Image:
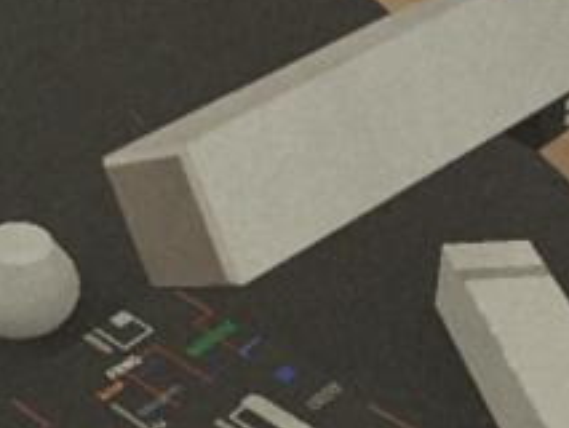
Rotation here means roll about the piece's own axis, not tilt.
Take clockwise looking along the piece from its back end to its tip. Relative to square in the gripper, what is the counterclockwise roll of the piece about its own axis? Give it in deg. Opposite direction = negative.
-32
